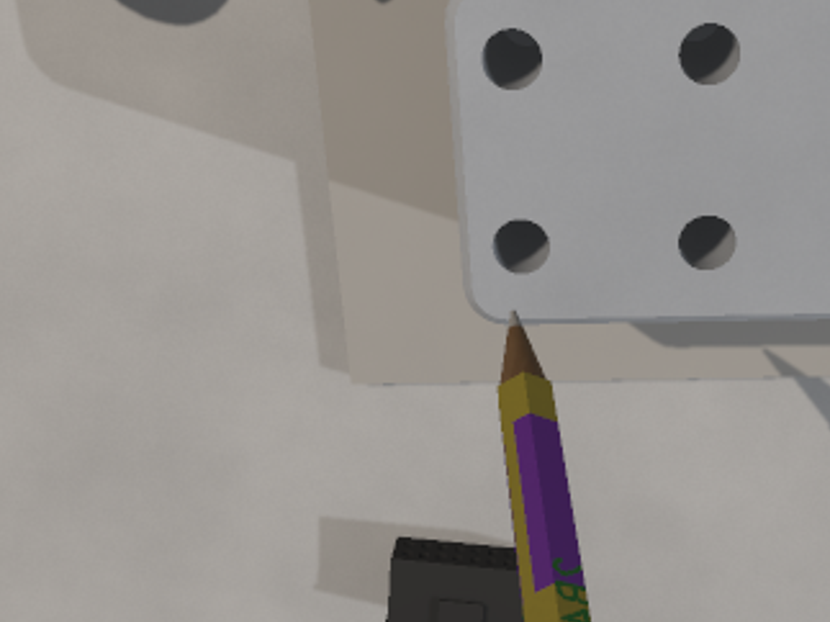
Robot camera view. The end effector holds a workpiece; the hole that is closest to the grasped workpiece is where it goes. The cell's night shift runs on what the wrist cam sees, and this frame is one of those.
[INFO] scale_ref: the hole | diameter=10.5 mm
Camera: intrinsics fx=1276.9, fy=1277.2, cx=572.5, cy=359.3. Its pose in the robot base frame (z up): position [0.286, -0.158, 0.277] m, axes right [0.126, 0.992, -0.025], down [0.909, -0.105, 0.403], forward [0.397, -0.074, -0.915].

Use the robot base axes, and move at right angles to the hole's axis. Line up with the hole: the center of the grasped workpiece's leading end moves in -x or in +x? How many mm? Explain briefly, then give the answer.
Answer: Move right ≈ -0.7 mm, along [0.31, 0.95, 0.00]
Move away from the camera ≈ -4.1 mm, along [0.95, -0.31, 0.00]
x: -0.7 × 0.31 + -4.1 × 0.95 = -4.1 mm
So: -x, 4.1 mm

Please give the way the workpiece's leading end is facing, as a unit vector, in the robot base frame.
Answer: [-0.30, -0.11, -0.95]

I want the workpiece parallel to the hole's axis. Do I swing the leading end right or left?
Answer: Right

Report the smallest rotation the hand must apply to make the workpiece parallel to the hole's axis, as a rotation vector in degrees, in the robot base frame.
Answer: [6, -18, 0]

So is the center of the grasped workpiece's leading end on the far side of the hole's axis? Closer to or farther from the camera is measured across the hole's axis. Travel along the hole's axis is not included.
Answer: Yes

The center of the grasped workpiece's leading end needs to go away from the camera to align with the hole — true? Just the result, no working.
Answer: No

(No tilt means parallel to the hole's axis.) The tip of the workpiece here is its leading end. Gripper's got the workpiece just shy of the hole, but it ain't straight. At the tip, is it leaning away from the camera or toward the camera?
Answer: Toward
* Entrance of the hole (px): (521, 246)
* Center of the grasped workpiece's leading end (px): (513, 312)
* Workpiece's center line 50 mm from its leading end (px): (544, 535)
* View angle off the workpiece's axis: 39 degrees
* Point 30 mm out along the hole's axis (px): (509, 307)
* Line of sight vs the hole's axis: 19 degrees
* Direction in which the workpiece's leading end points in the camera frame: [-0.12, -0.65, 0.75]
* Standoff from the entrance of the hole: 21.7 mm
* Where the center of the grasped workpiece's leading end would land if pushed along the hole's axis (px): (521, 268)
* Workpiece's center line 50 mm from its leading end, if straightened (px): (487, 452)
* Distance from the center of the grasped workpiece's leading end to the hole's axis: 4.2 mm
